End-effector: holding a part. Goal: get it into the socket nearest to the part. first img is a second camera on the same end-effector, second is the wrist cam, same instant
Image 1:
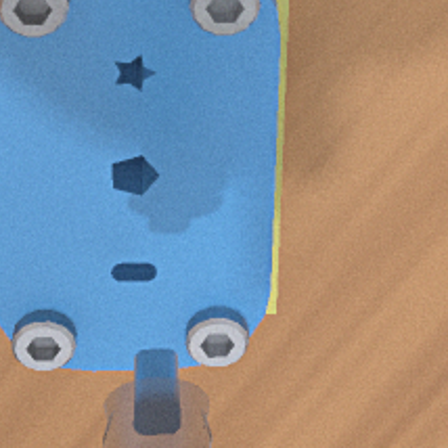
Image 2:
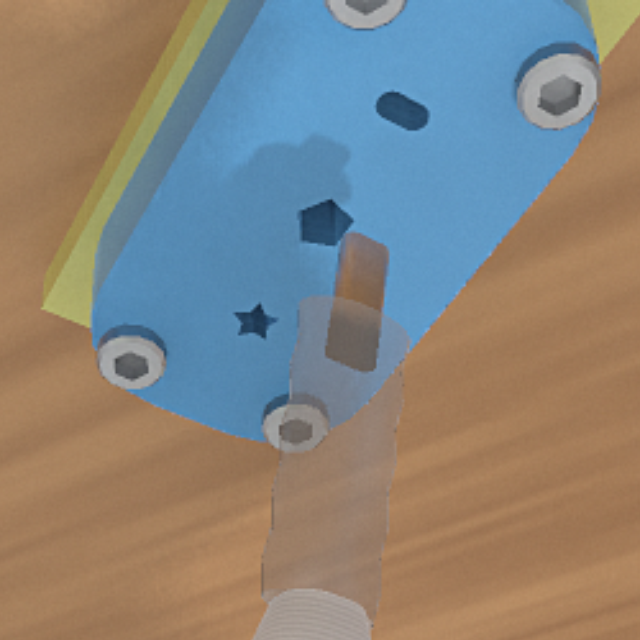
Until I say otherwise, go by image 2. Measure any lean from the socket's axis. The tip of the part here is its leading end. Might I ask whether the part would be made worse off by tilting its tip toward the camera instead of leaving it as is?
Yes

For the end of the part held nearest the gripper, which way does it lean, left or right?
left

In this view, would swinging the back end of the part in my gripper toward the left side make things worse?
Yes

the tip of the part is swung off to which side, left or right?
right

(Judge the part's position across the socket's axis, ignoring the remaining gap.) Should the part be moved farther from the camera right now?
No

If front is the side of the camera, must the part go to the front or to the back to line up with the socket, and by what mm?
To the front, 1.1 mm.

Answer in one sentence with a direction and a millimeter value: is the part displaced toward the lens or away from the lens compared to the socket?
It is displaced 1.1 mm away from the lens.

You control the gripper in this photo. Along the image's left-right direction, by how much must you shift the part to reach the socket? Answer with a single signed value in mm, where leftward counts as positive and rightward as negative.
-3.8 mm

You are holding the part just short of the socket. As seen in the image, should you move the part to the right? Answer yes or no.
Yes
